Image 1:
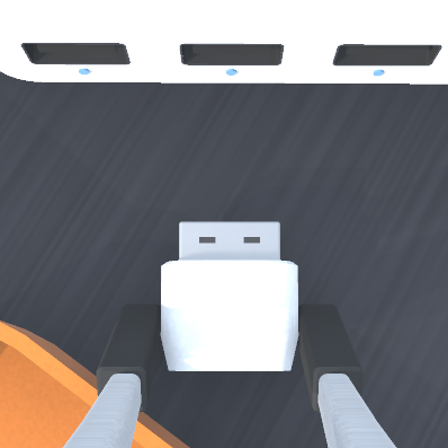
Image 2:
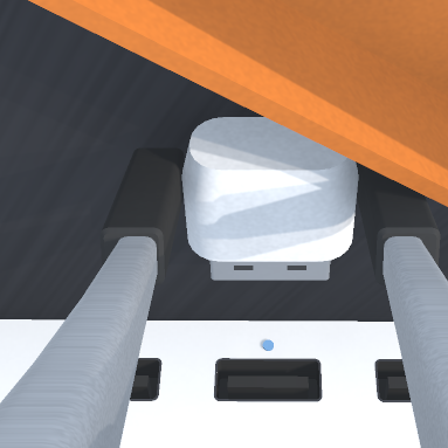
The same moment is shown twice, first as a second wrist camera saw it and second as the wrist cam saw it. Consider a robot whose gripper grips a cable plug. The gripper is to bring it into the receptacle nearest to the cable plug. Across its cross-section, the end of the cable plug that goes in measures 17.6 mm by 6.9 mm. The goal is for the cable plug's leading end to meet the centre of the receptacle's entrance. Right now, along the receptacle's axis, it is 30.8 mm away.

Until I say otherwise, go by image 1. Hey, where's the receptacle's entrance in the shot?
(231, 54)

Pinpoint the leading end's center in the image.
(229, 224)

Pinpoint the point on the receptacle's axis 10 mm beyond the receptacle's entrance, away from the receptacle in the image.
(231, 106)

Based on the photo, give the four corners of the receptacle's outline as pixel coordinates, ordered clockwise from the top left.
(181, 44), (282, 45), (279, 64), (183, 63)

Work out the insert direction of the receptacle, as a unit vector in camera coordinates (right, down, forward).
[0.00, -0.98, 0.19]

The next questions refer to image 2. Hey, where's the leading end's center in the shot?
(270, 262)

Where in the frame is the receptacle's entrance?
(268, 379)

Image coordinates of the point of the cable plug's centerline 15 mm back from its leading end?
(270, 196)

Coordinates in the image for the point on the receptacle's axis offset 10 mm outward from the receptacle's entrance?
(268, 352)

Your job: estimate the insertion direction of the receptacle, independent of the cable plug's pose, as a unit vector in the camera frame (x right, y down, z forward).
[0.00, 0.69, 0.73]

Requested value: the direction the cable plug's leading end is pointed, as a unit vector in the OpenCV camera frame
[0.00, 0.74, 0.67]

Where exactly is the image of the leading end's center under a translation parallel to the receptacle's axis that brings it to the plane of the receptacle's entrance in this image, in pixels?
(269, 358)

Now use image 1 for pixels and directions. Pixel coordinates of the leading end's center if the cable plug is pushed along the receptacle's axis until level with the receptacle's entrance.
(230, 65)

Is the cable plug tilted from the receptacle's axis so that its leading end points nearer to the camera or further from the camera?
nearer

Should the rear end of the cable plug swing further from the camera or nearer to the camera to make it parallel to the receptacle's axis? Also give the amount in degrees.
5 degrees nearer

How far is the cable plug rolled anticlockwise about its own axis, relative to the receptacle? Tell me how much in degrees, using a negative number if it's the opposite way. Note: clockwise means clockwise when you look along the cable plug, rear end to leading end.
0

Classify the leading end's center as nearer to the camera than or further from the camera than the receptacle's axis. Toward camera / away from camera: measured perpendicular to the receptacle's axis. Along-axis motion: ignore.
further

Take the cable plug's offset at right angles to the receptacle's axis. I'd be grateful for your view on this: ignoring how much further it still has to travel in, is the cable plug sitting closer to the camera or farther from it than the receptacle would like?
farther

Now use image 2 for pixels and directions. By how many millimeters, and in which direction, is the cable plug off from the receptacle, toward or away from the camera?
4 mm away from the camera

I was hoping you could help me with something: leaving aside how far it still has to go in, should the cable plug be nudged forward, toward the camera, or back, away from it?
forward
